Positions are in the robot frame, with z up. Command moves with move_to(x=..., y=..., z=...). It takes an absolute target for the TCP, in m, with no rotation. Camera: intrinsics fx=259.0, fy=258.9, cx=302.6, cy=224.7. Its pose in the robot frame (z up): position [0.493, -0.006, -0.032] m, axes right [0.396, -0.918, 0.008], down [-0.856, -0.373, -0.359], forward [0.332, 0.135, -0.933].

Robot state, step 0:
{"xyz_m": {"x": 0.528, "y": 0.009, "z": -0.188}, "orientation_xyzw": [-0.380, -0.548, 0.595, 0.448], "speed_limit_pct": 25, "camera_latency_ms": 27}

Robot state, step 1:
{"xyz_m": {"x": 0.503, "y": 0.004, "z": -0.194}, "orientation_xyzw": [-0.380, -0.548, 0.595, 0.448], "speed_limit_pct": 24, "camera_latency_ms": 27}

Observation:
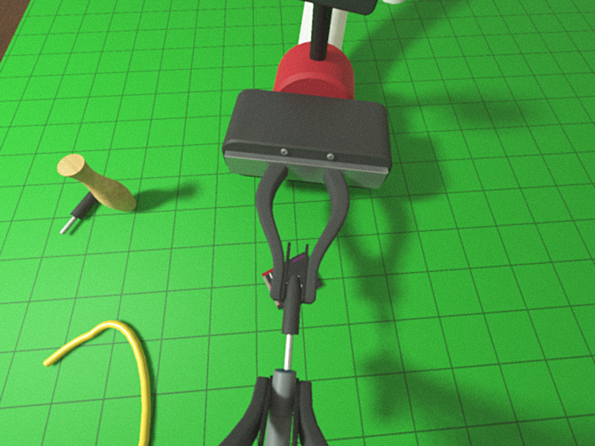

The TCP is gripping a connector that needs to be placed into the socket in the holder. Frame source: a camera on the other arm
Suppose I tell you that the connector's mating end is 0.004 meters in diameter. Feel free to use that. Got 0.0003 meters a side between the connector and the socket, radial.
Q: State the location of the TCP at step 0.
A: {"x": 0.528, "y": 0.009, "z": -0.188}
